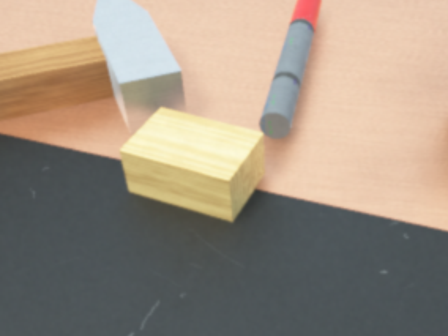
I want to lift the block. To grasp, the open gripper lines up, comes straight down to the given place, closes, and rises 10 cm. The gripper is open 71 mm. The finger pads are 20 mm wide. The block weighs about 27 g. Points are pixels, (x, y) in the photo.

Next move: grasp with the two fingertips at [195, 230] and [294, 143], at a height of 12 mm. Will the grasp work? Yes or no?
Yes
